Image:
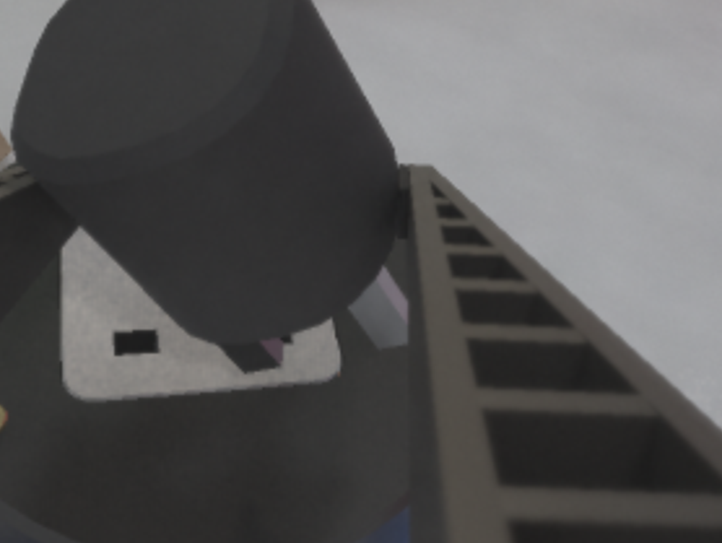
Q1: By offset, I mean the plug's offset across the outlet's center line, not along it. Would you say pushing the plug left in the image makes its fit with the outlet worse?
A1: No

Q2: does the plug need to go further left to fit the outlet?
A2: yes

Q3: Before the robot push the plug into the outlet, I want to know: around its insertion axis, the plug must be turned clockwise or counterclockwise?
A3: Counterclockwise

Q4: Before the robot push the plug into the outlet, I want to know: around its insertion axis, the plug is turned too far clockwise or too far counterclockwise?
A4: Too far clockwise

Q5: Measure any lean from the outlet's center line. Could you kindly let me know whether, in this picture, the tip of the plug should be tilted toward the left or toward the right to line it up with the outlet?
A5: The tip should be tilted toward the left.

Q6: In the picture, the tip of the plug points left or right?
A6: right

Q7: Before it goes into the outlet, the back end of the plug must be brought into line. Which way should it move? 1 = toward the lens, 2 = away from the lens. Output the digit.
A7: 2

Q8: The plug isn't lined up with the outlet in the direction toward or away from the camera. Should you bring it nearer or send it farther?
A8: Farther

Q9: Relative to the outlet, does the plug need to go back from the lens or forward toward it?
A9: Back from the lens, 8 mm.
